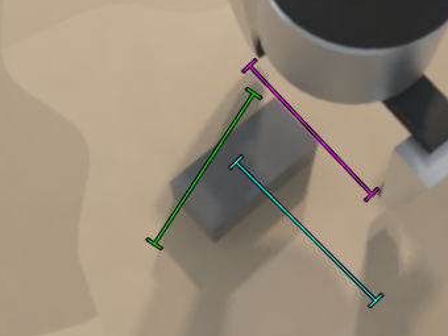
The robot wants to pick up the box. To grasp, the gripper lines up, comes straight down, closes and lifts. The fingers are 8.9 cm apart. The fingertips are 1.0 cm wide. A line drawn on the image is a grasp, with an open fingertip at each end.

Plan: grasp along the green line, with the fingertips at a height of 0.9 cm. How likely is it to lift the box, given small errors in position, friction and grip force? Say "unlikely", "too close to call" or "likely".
unlikely
